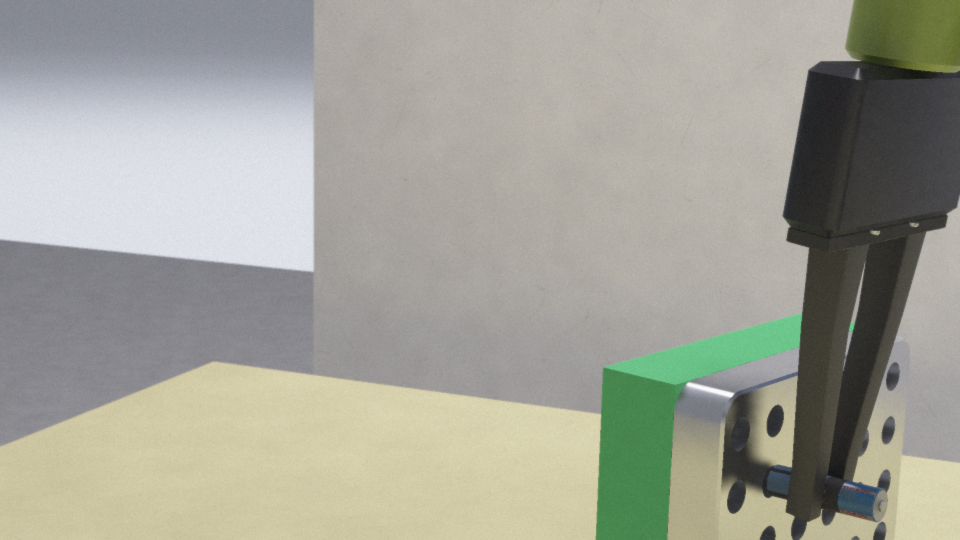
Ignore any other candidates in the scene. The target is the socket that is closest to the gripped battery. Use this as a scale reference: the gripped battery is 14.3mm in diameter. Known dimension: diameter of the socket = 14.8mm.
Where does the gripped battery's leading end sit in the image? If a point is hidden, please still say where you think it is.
(774, 480)
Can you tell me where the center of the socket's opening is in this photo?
(771, 481)
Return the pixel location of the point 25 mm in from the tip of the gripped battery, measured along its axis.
(826, 492)
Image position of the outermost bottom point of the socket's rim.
(766, 498)
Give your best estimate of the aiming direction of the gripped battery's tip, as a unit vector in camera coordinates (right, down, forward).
[-0.73, -0.10, 0.68]
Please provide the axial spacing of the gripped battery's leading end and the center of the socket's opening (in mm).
1.8
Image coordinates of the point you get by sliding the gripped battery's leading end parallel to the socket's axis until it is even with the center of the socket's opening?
(771, 479)
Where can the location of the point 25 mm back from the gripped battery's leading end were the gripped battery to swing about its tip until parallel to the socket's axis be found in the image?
(825, 494)
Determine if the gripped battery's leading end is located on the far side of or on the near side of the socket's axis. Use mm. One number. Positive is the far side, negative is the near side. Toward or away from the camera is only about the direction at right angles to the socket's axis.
-0.4
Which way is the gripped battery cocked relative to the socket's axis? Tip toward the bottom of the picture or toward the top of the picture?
Down
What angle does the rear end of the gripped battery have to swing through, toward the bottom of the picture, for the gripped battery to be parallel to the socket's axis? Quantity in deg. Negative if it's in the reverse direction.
2.1
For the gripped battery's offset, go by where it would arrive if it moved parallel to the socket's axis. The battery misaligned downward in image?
No
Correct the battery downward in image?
Yes
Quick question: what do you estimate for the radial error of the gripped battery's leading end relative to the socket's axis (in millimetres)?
1.2
